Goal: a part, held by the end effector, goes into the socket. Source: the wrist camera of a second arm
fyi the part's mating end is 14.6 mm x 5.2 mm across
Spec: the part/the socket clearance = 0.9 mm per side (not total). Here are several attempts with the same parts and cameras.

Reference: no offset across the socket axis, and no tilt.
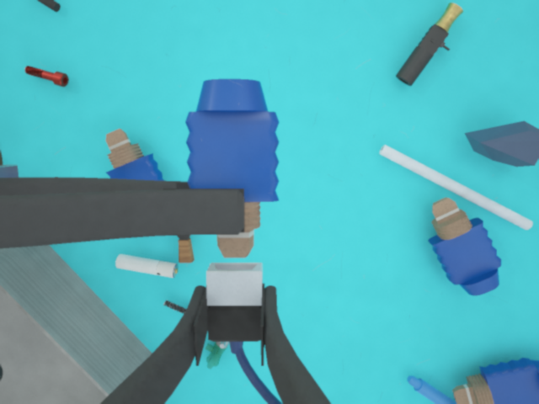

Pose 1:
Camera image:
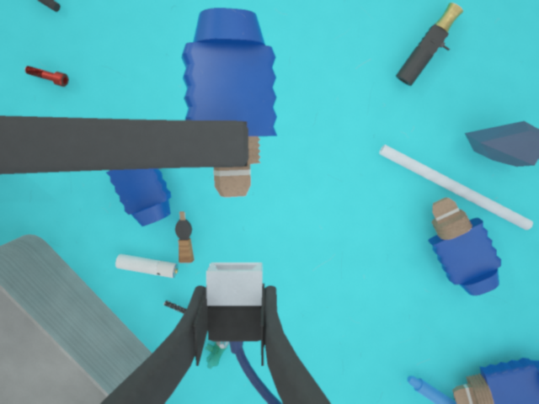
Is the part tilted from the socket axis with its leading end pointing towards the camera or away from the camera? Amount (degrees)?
0°
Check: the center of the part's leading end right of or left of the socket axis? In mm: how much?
0 mm
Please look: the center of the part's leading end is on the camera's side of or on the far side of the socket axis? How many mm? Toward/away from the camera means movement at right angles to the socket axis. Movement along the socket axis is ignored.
Far side, 3 mm
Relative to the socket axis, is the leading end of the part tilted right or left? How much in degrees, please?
Right, 1°

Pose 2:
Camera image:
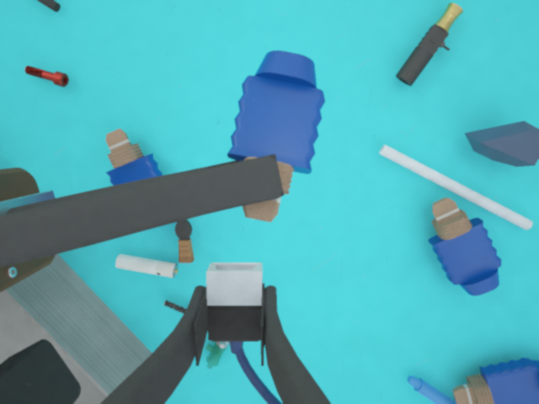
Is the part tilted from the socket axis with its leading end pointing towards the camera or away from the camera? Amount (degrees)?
Towards, 14°
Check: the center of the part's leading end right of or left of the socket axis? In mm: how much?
Right, 9 mm
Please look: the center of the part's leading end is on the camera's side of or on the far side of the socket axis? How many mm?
Far side, 3 mm
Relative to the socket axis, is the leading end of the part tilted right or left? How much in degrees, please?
Left, 12°

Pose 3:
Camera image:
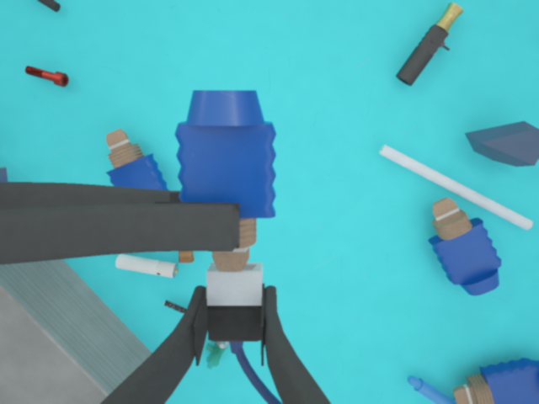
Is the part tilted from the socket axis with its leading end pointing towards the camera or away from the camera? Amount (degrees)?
Away, 8°
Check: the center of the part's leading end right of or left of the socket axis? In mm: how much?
Left, 2 mm
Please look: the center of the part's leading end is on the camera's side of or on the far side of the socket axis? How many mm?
Camera's side, 4 mm
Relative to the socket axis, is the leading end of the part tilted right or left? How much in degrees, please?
Right, 1°

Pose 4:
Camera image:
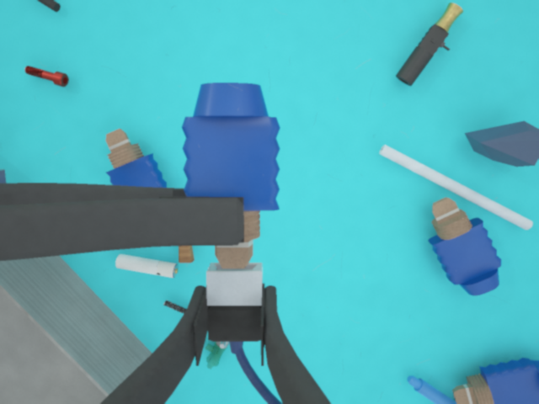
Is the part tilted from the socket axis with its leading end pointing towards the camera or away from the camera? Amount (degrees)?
Away, 1°
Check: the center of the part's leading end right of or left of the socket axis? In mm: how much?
Left, 1 mm
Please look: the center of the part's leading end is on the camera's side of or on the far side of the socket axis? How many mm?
Camera's side, 6 mm
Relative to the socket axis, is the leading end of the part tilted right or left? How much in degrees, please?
0°

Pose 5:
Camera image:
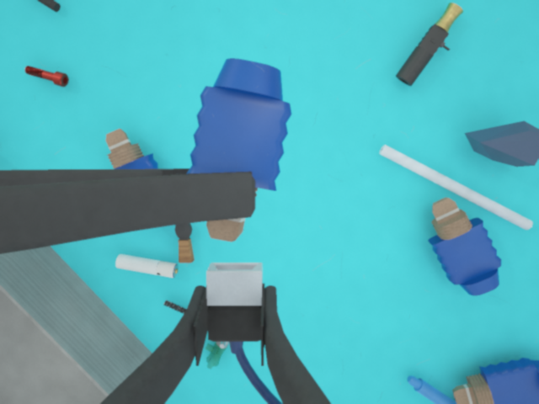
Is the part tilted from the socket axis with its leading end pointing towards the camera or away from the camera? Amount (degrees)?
Towards, 1°
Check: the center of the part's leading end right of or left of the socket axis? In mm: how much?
Left, 5 mm
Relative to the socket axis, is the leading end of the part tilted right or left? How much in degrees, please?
Left, 11°

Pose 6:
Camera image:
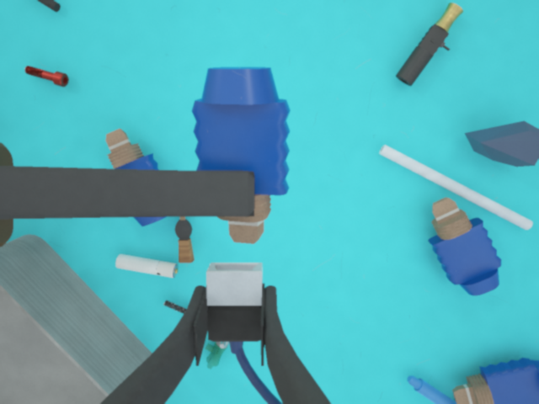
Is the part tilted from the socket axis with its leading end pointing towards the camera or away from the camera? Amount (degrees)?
Away, 12°
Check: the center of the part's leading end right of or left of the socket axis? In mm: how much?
Right, 4 mm
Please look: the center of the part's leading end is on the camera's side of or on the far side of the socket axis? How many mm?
Far side, 4 mm
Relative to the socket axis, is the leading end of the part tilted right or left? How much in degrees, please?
Right, 1°

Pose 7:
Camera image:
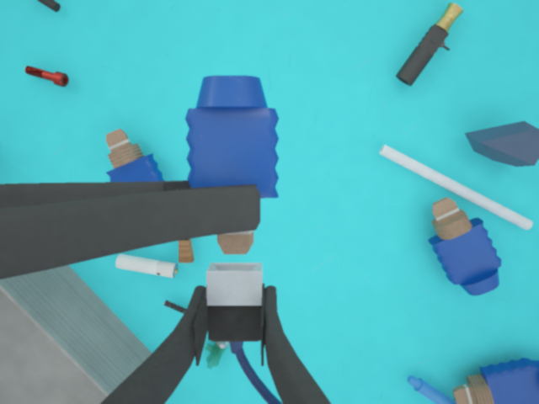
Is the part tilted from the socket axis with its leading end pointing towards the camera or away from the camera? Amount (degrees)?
0°
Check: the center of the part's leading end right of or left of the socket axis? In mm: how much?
0 mm
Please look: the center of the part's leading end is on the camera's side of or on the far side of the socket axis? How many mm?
0 mm
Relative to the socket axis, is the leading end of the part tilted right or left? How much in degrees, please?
0°
